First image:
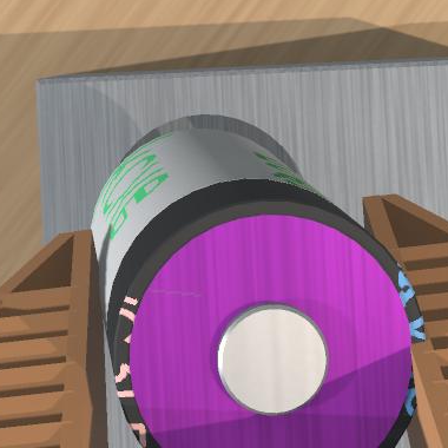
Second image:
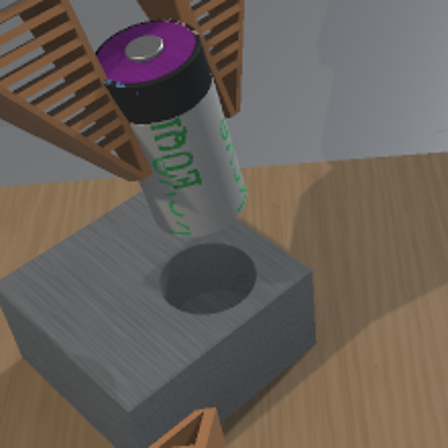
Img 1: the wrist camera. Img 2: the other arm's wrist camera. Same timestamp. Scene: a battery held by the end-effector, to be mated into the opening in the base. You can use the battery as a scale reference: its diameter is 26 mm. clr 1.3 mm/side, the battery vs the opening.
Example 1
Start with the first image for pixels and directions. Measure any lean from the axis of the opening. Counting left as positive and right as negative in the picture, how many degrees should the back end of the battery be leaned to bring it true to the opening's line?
7°

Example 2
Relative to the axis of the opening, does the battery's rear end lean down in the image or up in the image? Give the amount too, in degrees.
3 degrees down

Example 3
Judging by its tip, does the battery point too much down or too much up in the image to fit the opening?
up

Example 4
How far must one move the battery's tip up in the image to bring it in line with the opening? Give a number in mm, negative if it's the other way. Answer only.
-1.2

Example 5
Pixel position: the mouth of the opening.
(207, 217)

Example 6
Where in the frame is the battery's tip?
(200, 238)

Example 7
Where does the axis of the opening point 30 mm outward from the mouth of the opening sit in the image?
(208, 248)

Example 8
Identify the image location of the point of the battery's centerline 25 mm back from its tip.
(229, 286)

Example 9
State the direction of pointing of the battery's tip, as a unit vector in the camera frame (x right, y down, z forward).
[-0.04, -0.02, 1.00]

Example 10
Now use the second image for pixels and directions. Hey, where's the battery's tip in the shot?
(200, 203)

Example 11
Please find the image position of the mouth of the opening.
(208, 277)

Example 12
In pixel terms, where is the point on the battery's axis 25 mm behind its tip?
(175, 133)

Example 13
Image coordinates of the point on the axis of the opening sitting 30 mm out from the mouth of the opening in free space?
(194, 202)

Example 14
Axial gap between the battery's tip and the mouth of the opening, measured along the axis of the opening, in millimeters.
29.8 mm

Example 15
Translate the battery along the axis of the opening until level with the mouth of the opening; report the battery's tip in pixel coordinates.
(213, 277)

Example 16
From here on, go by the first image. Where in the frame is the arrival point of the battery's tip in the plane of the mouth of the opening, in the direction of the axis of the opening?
(200, 209)
